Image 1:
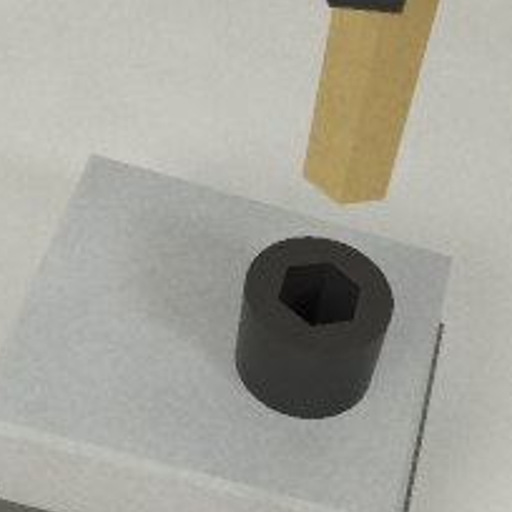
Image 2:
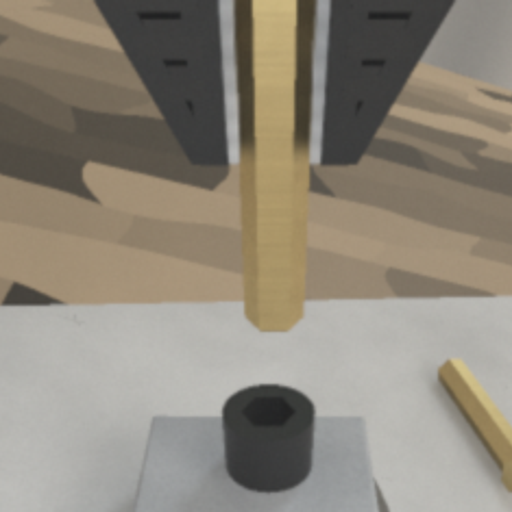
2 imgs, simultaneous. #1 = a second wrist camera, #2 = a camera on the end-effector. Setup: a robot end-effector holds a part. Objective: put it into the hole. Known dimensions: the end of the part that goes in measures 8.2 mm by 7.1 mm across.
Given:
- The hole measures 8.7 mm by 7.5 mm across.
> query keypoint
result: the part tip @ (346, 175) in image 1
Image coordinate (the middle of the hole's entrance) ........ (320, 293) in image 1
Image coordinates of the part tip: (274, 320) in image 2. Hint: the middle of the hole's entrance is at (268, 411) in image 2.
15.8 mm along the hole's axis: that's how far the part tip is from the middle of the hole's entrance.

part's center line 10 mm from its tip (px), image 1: (369, 75)
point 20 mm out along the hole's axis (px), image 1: (357, 128)
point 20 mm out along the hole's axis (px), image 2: (267, 291)
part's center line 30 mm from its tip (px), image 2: (274, 59)
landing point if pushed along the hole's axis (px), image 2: (274, 411)
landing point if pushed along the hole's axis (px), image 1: (318, 300)
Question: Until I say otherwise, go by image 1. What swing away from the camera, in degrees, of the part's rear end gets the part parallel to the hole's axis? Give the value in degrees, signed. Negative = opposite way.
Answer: 0
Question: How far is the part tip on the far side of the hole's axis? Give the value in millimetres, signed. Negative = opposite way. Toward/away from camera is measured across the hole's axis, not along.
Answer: -1
